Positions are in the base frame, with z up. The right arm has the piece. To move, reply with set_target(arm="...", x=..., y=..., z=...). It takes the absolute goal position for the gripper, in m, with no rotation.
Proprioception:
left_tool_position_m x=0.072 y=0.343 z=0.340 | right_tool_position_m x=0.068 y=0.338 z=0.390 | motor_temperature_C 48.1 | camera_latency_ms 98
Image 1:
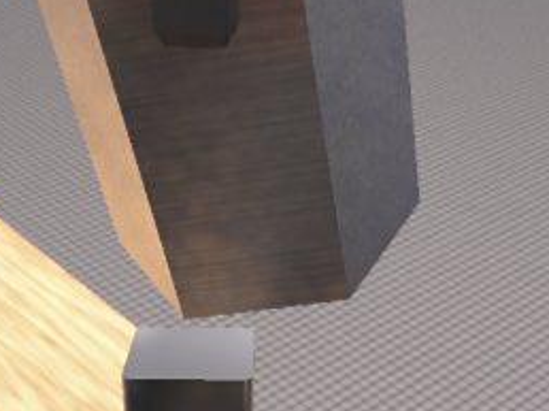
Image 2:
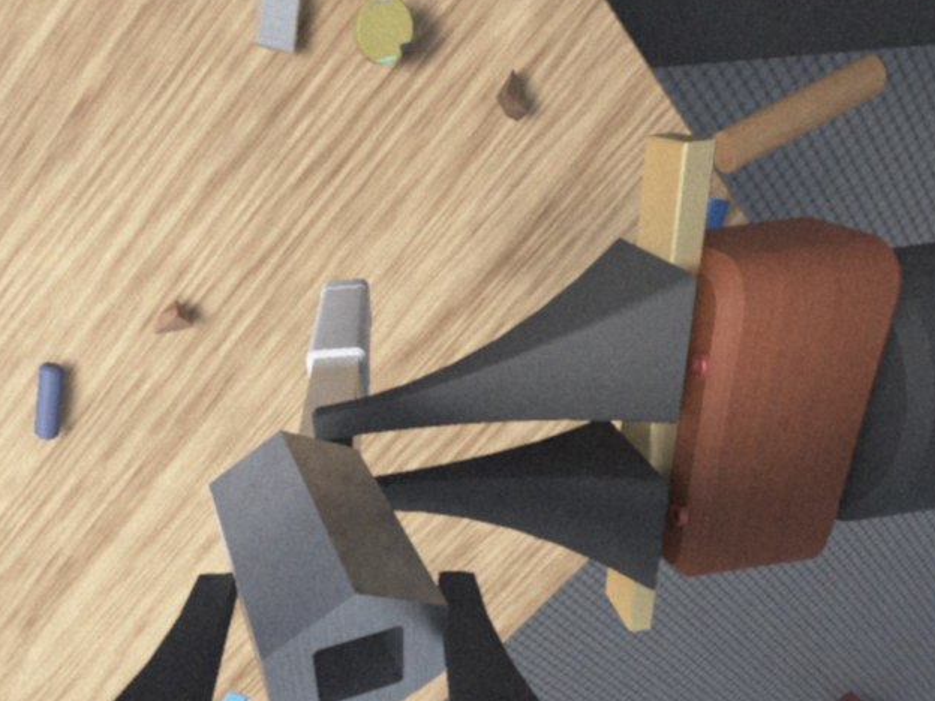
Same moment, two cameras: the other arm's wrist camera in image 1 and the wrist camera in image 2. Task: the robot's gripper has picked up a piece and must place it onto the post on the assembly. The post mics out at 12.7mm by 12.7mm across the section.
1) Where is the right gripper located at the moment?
x=0.068 y=0.338 z=0.390
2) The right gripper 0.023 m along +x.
set_target(arm="right", x=0.091, y=0.338, z=0.390)
